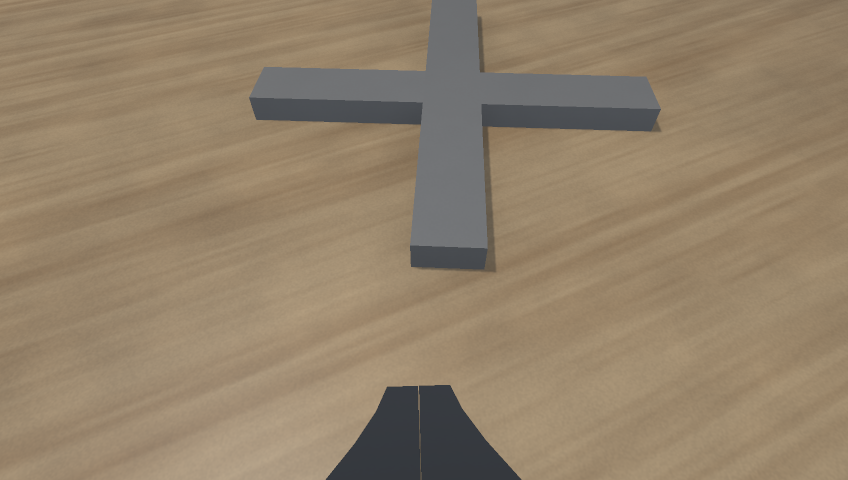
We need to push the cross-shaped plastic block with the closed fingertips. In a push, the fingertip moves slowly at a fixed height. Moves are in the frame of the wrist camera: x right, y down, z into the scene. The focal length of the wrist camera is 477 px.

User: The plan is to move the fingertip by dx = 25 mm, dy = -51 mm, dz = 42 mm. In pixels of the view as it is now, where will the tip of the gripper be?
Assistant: (500, 205)

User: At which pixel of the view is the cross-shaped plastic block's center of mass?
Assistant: (451, 98)

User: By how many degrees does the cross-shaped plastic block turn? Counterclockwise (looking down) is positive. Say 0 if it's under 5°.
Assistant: 7
